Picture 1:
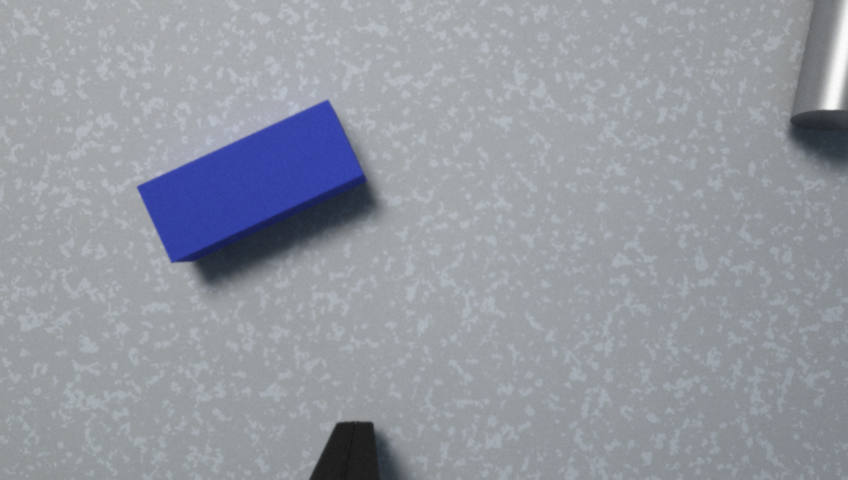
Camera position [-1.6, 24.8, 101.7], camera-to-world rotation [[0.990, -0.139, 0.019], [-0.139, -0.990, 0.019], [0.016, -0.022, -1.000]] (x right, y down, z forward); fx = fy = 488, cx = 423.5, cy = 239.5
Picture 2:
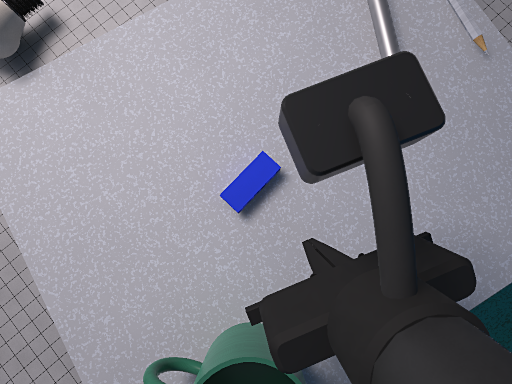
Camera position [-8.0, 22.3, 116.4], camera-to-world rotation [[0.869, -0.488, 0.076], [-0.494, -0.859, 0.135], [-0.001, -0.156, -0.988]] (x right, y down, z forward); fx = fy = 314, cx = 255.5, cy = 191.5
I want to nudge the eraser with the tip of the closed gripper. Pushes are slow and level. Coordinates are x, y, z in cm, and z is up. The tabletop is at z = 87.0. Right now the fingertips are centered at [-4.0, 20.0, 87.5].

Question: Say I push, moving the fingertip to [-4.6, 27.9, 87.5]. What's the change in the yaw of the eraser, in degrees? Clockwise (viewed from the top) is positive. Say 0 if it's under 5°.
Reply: -28

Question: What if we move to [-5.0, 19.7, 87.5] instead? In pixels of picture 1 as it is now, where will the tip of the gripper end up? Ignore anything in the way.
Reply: [323, 442]
